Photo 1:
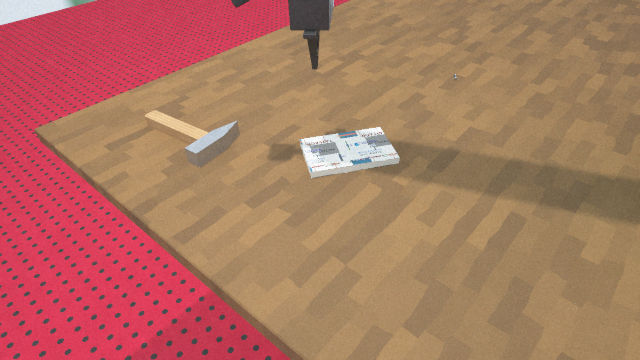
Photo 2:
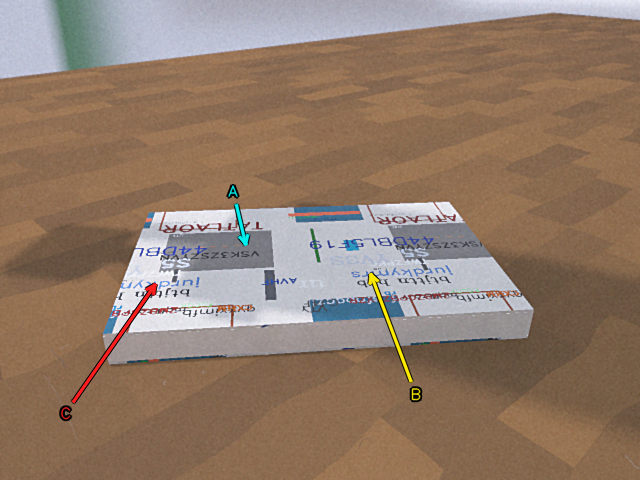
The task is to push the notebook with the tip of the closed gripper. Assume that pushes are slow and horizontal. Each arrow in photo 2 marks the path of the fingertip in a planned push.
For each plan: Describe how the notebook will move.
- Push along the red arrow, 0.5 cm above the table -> It slides, and turns clockwise by about 20° (seen from above).
